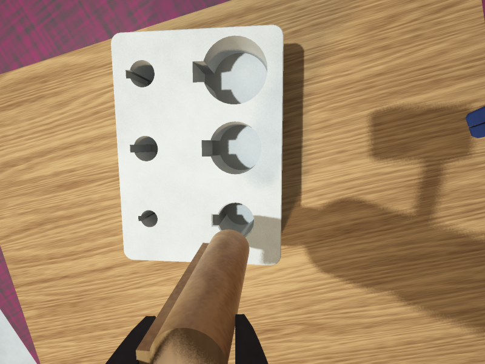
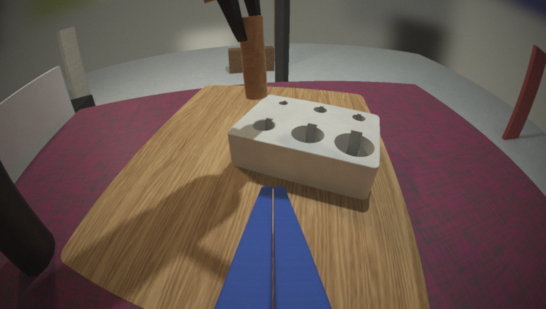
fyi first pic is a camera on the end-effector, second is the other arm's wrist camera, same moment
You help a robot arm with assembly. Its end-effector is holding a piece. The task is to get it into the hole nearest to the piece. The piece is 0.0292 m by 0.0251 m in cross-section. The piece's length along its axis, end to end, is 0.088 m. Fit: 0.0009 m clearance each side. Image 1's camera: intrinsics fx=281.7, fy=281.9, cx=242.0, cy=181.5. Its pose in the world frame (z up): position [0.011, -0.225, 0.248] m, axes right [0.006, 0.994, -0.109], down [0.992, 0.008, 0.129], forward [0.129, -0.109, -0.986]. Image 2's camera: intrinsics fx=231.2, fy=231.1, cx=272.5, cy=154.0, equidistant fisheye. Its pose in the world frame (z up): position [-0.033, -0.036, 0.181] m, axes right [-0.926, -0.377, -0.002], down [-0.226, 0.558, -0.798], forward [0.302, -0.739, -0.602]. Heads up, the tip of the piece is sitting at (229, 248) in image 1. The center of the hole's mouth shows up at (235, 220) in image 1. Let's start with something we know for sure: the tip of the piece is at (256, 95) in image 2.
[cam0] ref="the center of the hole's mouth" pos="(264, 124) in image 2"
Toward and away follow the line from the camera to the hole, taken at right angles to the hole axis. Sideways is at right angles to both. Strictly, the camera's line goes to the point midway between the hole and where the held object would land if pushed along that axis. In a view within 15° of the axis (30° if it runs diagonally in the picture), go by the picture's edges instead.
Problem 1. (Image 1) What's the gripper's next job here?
Swing the piece's back end 3° toward the camera, pivoting on its leading end. Shift the piece 0.0040 m left and 0.0069 m toward the camera. Then guide it straight in.

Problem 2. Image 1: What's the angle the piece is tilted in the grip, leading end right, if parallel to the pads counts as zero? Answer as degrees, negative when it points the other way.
7

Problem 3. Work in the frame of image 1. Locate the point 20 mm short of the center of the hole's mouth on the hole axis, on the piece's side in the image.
(231, 228)

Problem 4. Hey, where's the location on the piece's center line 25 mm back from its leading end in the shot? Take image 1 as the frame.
(222, 268)

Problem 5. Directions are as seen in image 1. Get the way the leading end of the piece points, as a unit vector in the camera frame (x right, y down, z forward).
[0.11, -0.18, 0.98]

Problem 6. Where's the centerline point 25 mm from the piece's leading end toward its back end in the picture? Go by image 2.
(254, 74)

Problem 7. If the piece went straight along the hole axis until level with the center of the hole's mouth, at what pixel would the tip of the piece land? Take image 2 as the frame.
(257, 123)

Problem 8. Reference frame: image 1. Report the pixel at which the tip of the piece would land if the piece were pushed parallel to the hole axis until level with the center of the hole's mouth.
(236, 231)

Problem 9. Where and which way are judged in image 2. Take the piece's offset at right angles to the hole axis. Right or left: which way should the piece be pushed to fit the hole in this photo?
It should be pushed to the right.

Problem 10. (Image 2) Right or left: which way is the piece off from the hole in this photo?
It's off to the left.
